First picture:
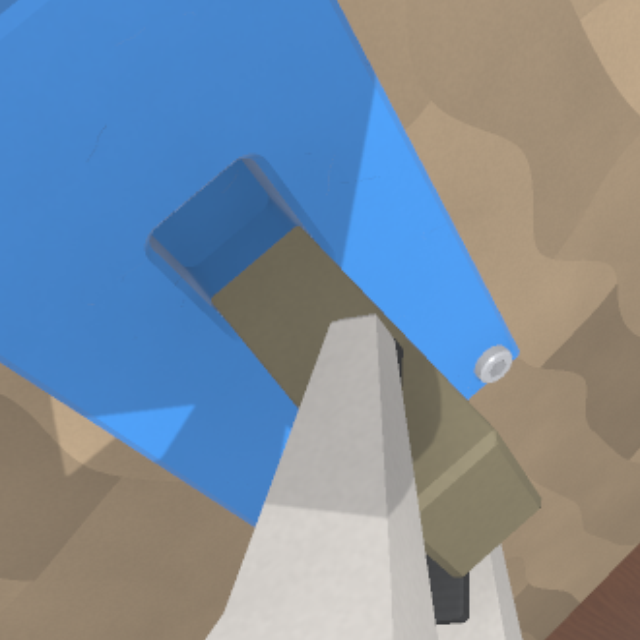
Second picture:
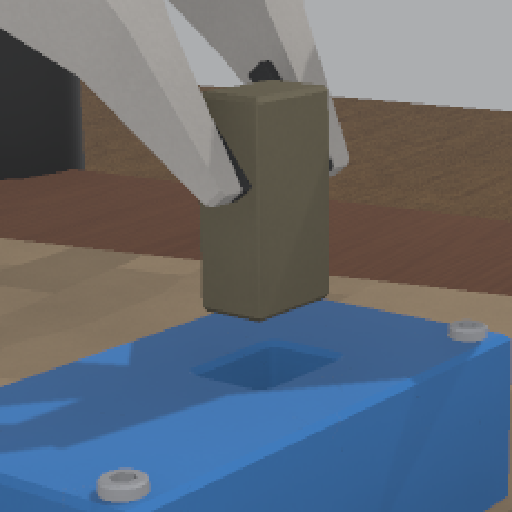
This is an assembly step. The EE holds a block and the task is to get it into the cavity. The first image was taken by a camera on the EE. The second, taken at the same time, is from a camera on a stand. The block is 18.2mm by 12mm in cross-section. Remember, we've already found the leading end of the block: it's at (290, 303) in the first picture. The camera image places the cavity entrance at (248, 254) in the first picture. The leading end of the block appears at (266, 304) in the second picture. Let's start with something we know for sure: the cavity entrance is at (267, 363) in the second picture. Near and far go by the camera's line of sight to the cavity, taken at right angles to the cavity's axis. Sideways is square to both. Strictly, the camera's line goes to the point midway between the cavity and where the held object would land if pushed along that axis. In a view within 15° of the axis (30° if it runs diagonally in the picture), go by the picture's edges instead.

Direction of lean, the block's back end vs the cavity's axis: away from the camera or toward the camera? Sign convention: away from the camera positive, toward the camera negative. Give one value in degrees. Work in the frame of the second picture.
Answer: 0
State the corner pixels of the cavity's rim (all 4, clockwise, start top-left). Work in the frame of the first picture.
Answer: (146, 244), (252, 156), (333, 263), (244, 339)
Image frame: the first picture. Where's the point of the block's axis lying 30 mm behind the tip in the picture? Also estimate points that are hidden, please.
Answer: (449, 482)
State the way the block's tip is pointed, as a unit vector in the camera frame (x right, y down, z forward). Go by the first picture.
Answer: [-0.60, -0.64, 0.49]
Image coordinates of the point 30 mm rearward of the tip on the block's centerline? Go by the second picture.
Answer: (264, 118)
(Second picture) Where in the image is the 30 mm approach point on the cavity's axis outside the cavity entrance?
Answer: (265, 180)
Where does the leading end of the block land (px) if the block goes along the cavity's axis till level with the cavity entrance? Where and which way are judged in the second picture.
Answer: (267, 363)
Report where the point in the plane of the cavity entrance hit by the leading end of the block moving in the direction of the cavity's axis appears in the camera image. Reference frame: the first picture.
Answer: (247, 254)
